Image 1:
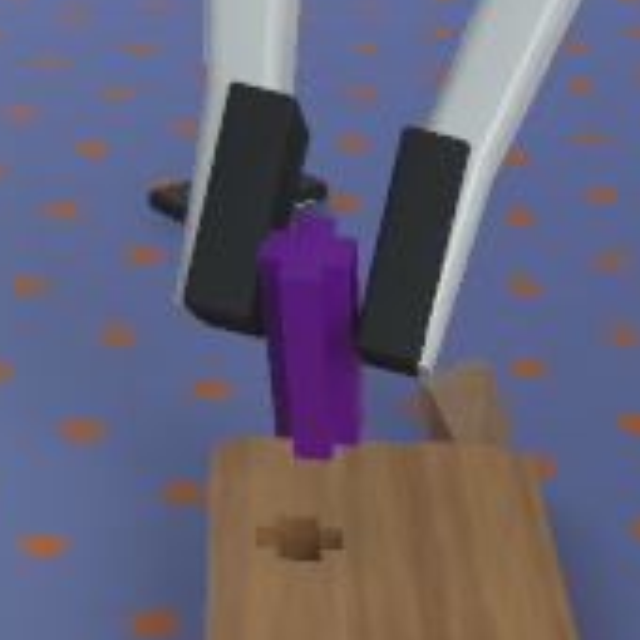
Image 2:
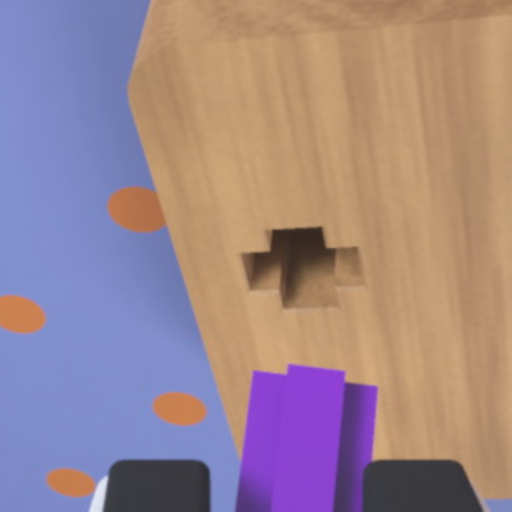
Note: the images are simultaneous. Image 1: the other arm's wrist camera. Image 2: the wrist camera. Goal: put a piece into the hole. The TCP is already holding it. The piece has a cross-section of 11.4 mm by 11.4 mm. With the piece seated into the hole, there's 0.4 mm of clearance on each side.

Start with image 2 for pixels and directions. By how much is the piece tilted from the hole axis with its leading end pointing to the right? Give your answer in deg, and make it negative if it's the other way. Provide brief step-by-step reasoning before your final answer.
Leading end at (314, 386)
10 mm back along its center line: (302, 494)
If it were straight, that would be at (307, 479)
The difference has a component of 3.5 px to the left
At about 11.44 px/mm, that's 3.5 / 11.44 = 0.3 mm
Its tail end leans asin(0.3 / 10) = 2° that way, so its leading end points to the right
Answer: 2
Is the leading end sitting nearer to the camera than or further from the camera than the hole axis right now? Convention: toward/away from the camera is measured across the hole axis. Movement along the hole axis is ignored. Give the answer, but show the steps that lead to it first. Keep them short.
Image 2: leading end at (314, 386), hole at (302, 271)
Image 1: leading end at (320, 428), hole at (299, 536)
Let g be the gap along the axis, d the offset away from image 2's camera, and s the offset to the right in image 2
s ≈ 2.0 mm
In image 2 it looks 10.4 mm out along the axis: 0.73 g + 0.68 d - 0.01 s = 10.4
In image 1 it looks 14.8 mm out along the axis: 0.86 g - 0.5 d - 0.08 s = 14.8
Solving: g = 16.2 mm, d = -2.1 mm
Answer: nearer
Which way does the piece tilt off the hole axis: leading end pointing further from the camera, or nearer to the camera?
nearer
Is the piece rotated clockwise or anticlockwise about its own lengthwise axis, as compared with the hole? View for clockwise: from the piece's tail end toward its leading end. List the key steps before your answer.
Across its leading end, its midline runs from (253, 378) to (375, 394)
Matched to the hole, that would run from (254, 382) to (375, 390)
So it's rolled about 12° clockwise
Answer: clockwise
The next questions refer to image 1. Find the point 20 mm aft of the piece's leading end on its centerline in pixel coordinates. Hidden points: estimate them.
(312, 320)
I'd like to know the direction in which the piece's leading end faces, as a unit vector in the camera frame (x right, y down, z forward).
[-0.03, 0.54, 0.84]
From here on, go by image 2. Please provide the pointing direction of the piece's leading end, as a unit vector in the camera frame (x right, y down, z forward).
[0.14, -0.88, 0.46]
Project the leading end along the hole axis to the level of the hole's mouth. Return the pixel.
(322, 259)
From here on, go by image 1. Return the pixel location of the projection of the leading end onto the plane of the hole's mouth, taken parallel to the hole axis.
(315, 531)
